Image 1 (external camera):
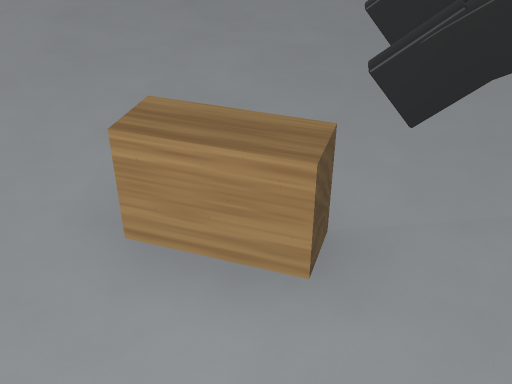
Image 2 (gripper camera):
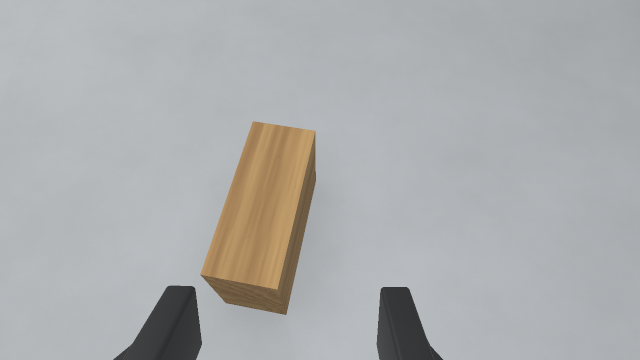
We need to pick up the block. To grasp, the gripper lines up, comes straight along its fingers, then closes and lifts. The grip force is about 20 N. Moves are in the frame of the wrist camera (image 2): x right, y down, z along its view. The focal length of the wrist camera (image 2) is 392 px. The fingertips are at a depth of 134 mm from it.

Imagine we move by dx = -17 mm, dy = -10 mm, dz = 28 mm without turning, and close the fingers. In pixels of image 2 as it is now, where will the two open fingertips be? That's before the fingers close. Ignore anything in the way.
[180, 267] and [327, 268]

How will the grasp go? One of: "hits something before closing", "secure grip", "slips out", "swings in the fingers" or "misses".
slips out

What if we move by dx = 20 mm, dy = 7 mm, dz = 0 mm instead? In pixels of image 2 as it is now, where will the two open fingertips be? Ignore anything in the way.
[257, 336] and [436, 337]

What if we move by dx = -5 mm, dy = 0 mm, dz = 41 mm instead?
[216, 284] and [353, 285]

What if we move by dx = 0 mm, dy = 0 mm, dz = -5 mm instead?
[194, 320] and [380, 321]

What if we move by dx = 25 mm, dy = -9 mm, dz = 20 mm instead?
[279, 274] and [435, 275]

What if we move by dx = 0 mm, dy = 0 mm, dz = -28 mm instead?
[167, 352] and [393, 353]

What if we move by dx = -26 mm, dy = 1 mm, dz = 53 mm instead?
[178, 280] and [307, 281]
